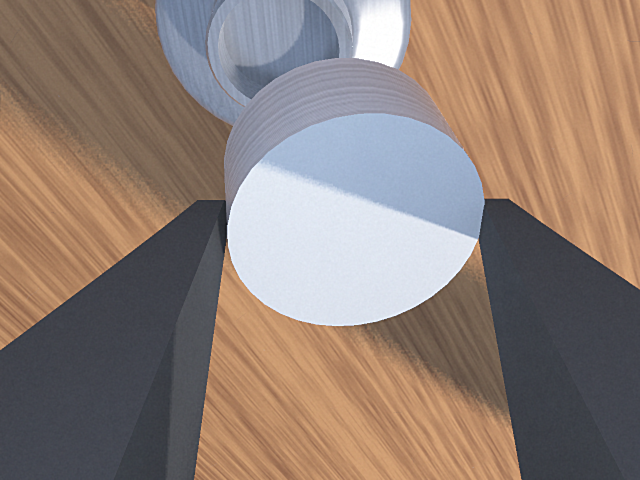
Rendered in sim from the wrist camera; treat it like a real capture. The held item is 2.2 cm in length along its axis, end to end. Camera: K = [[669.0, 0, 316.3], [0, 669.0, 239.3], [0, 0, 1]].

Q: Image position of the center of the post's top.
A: [278, 51]

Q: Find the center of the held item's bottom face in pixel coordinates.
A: [337, 165]

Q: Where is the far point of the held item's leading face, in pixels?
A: [326, 253]

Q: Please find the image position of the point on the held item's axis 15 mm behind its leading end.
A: [350, 208]

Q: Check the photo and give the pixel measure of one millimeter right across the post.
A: 3.8

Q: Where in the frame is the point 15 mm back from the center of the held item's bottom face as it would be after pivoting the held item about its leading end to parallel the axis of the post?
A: [337, 209]

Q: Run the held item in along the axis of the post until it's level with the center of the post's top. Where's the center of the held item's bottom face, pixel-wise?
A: [336, 48]

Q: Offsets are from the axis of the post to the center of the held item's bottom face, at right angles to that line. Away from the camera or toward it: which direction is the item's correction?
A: Away from the camera.

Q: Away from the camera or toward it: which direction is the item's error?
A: Toward the camera.

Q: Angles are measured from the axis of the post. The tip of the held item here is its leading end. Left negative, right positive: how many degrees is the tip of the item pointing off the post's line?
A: -9°

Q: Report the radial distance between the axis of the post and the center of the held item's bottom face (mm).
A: 15.3
